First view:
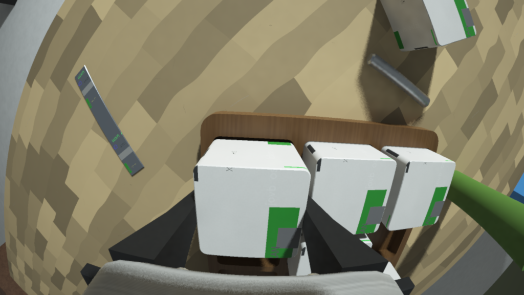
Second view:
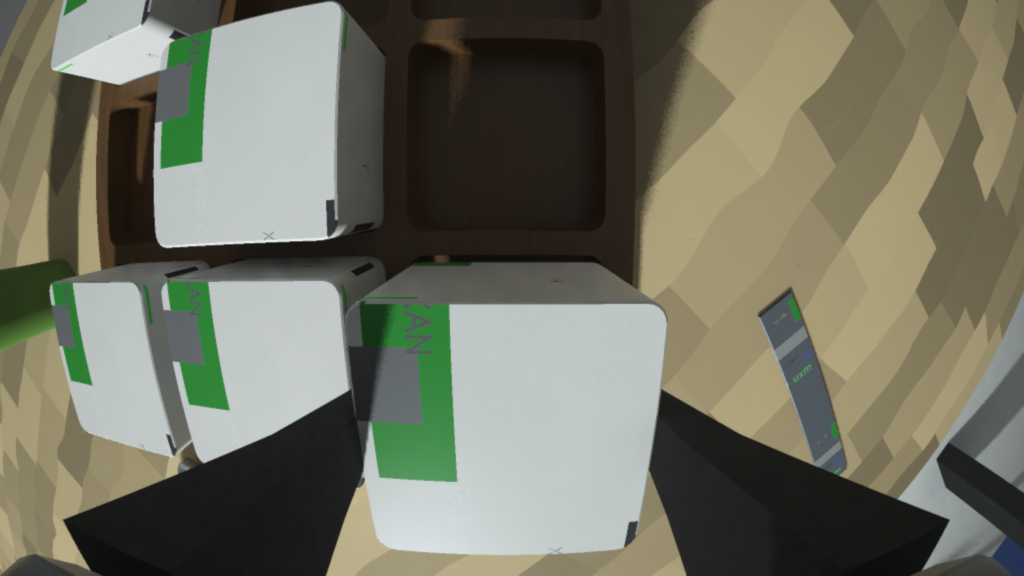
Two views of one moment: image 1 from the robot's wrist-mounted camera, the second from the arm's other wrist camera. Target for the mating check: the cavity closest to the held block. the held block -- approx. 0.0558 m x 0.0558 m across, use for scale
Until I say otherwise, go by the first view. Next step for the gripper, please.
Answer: It's lined up and straight, so slide it straight in.

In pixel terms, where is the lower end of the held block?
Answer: [251, 179]

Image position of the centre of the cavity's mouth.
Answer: [251, 176]

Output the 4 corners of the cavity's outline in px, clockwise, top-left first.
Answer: [212, 135], [294, 139], [286, 210], [214, 207]

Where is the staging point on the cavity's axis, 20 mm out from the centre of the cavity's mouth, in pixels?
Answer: [251, 188]

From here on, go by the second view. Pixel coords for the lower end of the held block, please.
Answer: [506, 359]

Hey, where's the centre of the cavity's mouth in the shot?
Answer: [506, 350]

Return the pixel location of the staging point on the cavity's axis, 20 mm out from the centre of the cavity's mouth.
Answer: [506, 375]

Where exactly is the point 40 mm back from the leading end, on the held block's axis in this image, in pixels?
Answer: [506, 427]

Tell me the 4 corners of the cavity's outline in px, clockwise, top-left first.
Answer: [407, 255], [604, 255], [593, 431], [418, 431]

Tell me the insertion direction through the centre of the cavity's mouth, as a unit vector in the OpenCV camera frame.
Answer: [-0.01, -0.19, 0.98]

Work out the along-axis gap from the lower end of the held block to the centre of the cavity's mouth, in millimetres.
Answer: 6.8 mm

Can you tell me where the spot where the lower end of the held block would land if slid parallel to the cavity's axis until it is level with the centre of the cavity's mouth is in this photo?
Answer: [506, 351]

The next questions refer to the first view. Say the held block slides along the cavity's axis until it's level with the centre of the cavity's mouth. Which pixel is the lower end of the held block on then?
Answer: [251, 175]
